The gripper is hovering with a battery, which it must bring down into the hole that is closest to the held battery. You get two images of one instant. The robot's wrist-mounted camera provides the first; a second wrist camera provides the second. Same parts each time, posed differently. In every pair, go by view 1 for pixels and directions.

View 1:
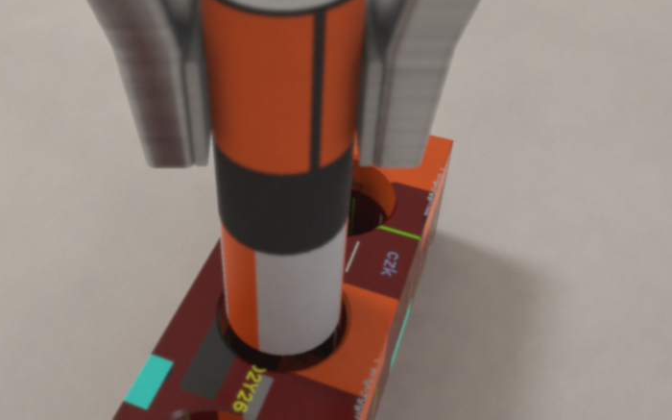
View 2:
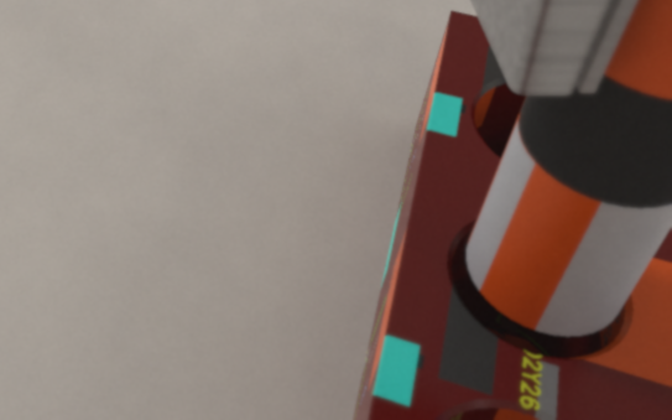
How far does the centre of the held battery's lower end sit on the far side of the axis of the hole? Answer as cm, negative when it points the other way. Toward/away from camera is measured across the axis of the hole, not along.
0.00
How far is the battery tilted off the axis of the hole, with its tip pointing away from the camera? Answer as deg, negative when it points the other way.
0
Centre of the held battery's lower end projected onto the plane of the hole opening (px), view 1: x=283, y=312
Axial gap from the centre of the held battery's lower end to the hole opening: 0.21 cm

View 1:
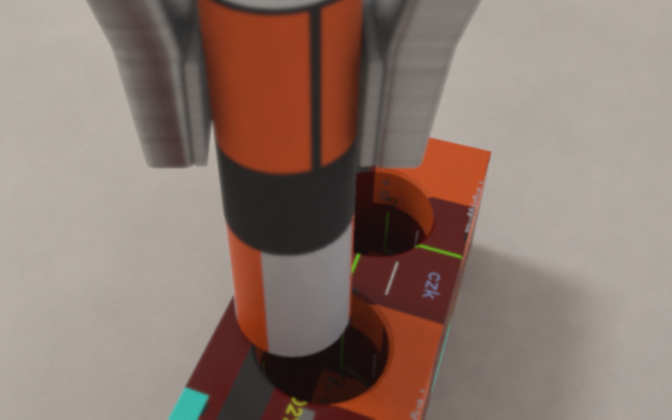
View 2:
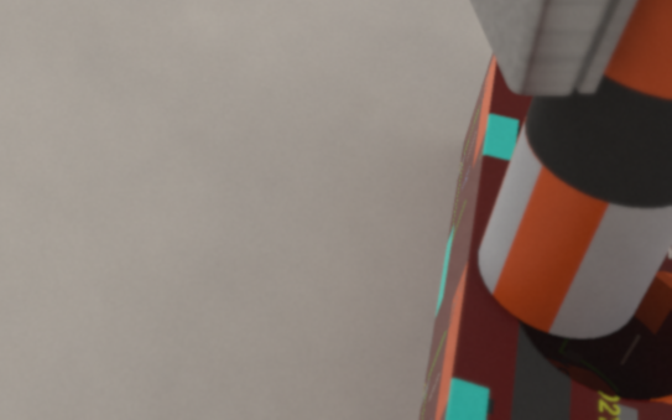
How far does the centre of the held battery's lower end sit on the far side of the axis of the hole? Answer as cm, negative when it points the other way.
0.67
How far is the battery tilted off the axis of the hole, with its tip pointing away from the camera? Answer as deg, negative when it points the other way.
-1
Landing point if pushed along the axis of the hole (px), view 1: x=293, y=308
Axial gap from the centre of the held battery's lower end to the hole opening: 0.03 cm

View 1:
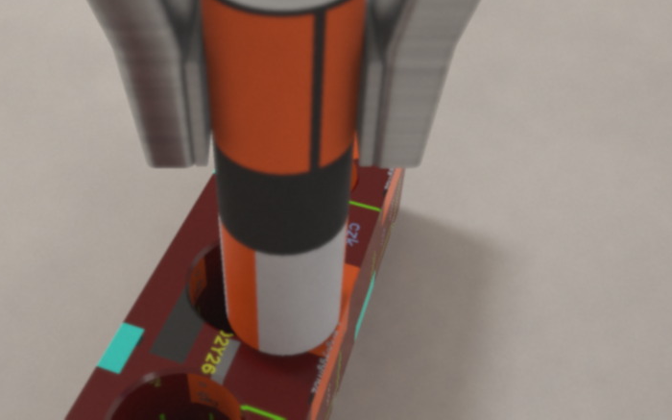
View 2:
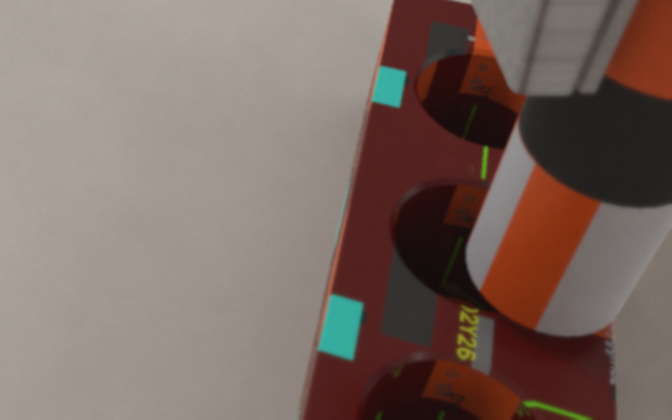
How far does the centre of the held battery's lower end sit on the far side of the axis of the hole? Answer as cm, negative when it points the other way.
-0.79
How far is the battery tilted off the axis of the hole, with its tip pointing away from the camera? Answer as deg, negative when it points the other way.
0
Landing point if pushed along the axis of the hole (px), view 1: x=283, y=315
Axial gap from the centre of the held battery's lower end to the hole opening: 0.30 cm

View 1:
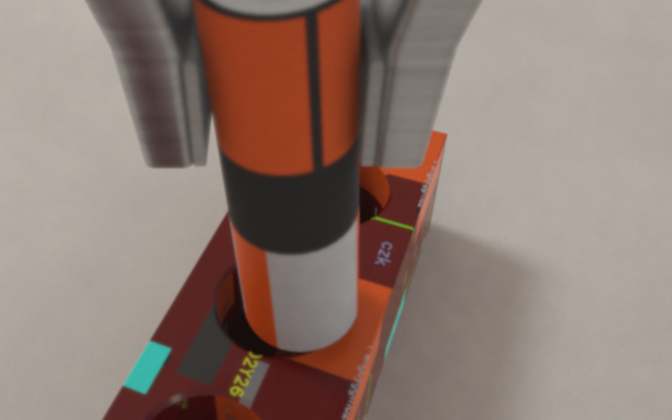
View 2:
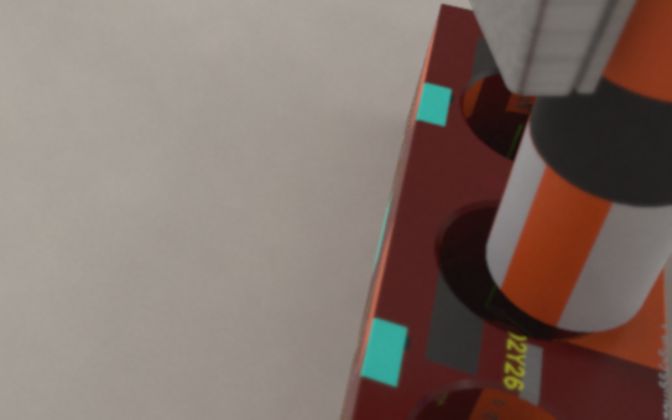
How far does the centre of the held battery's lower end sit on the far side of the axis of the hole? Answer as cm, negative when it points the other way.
-0.25
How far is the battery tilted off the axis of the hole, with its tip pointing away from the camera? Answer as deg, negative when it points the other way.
1
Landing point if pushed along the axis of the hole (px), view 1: x=301, y=312
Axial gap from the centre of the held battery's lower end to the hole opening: 0.31 cm

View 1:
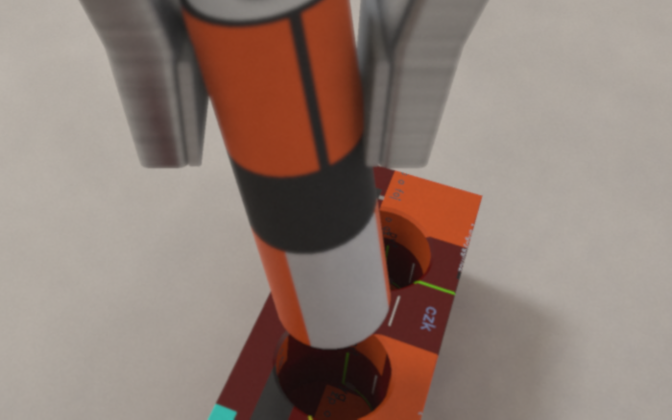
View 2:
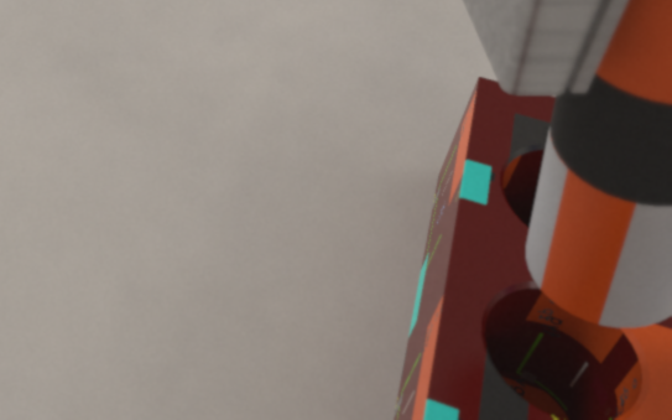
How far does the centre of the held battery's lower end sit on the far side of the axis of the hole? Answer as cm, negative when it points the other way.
0.01
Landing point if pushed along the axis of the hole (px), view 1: x=325, y=363
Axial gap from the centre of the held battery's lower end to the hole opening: 2.27 cm

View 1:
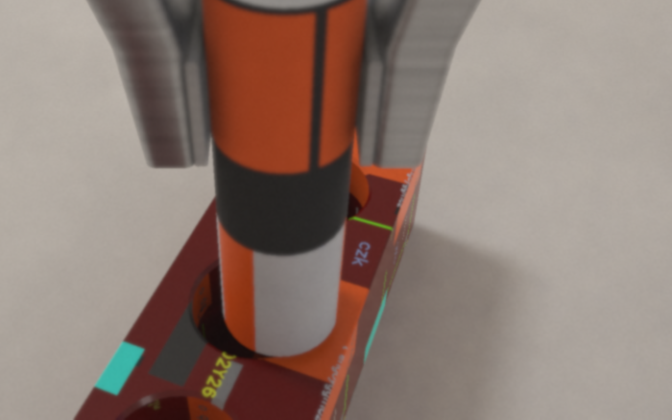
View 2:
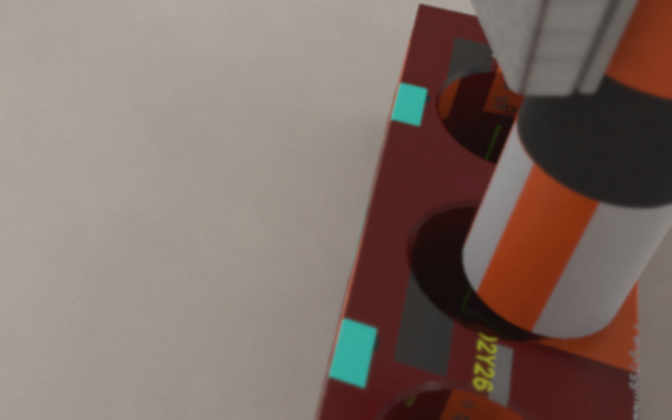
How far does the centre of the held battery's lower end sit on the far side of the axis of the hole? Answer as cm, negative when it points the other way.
-0.30
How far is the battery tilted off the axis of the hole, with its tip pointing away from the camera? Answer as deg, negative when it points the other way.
0
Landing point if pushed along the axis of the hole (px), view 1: x=280, y=313
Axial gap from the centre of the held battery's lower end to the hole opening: 0.20 cm
